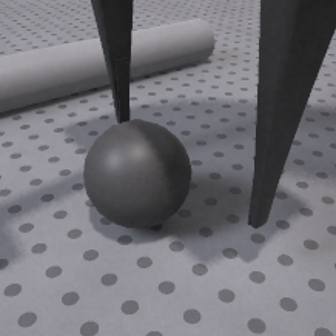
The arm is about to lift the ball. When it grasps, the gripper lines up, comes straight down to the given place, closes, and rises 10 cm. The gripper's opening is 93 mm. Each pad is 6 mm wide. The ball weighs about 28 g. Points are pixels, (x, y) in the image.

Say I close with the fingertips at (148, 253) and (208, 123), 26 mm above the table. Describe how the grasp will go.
It slips out as the fingers close.
